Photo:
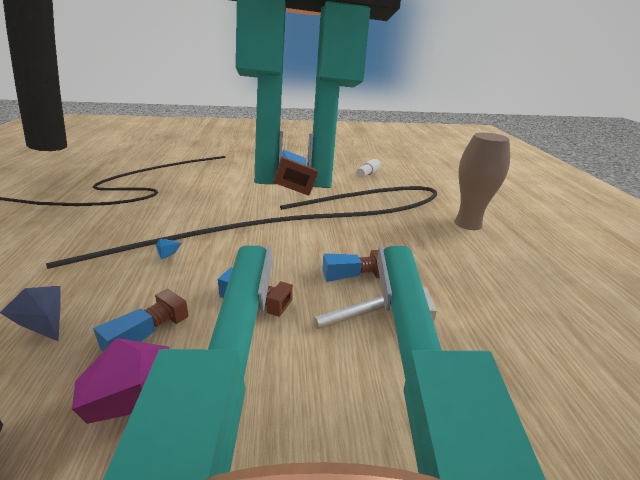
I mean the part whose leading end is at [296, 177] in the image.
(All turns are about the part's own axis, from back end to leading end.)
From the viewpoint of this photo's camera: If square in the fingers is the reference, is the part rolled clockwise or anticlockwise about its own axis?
clockwise
